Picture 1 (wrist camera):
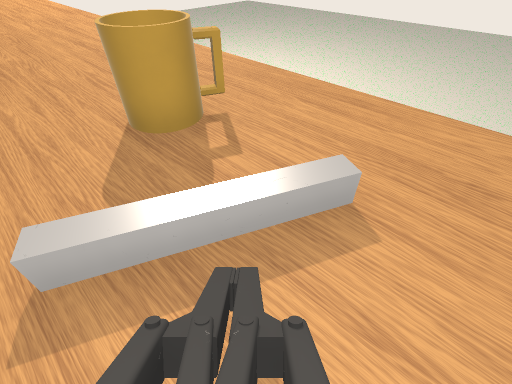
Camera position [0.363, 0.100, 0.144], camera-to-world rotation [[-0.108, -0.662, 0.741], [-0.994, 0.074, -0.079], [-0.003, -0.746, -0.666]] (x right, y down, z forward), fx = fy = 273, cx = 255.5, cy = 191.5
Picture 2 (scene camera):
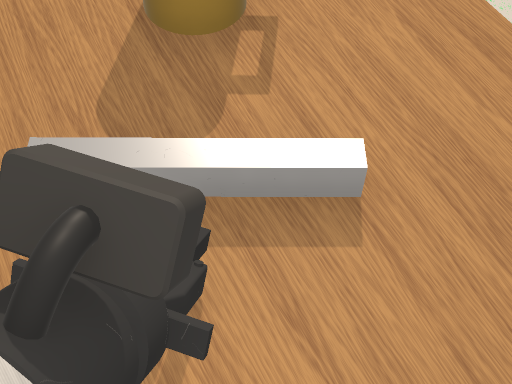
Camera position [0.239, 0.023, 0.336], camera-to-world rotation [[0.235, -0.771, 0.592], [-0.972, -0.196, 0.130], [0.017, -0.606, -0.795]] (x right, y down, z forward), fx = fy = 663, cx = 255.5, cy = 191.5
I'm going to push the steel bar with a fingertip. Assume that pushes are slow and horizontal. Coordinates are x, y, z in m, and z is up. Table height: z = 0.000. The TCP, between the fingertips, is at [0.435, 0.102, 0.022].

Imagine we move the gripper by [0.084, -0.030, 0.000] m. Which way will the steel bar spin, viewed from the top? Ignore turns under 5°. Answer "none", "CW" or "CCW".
CCW

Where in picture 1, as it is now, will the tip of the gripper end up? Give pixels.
[271, 172]

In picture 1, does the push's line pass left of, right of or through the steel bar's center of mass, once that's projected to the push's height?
Right of it

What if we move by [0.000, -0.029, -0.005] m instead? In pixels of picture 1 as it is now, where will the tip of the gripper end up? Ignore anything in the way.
[293, 279]

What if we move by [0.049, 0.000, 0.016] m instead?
[230, 190]

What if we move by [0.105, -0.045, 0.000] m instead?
[286, 155]

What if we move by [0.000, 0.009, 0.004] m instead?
[218, 277]

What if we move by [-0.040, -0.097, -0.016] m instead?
[457, 357]

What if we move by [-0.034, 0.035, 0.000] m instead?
[151, 366]
